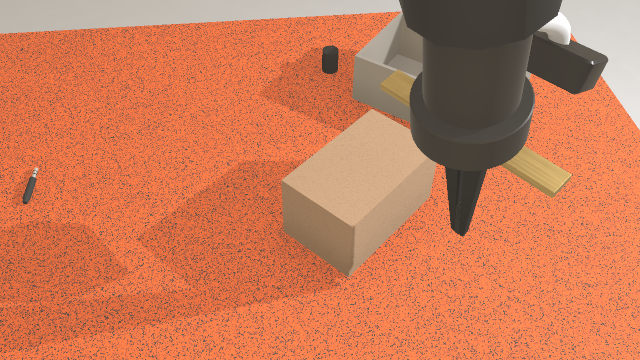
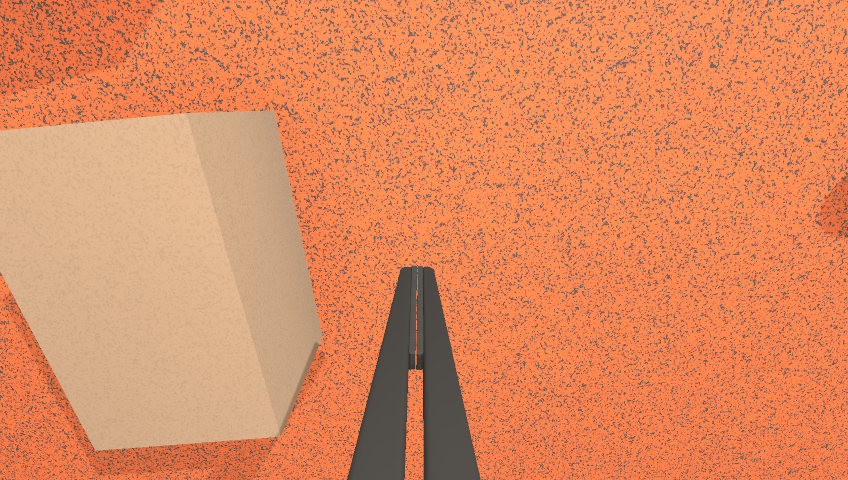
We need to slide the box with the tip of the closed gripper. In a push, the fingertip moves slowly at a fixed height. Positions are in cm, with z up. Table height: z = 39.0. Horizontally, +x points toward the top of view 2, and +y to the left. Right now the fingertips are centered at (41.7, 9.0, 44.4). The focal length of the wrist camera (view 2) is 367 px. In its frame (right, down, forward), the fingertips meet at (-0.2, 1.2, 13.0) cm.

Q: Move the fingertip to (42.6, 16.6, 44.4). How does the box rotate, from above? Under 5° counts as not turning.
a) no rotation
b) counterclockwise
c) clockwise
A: b

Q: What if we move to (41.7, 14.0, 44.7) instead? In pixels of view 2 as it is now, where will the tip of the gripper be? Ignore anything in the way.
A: (275, 277)

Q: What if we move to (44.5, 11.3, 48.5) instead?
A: (312, 240)

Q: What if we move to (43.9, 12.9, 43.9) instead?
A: (306, 210)

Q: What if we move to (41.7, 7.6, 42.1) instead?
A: (453, 249)

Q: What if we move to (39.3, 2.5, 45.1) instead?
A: (599, 341)

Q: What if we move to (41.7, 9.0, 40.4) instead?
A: (417, 236)

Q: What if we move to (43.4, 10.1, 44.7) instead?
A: (385, 233)

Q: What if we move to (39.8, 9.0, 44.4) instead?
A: (417, 320)
